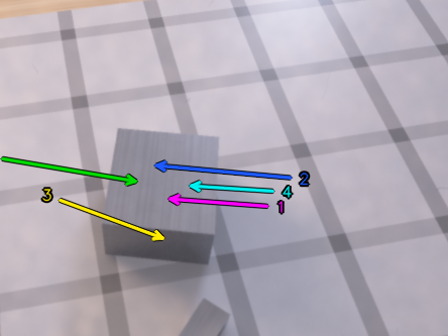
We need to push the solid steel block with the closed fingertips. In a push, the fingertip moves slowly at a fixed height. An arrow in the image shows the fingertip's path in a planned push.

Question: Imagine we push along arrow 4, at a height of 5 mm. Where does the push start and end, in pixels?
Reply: From [272, 191] to [191, 185]

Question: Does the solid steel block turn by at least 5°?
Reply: Yes.
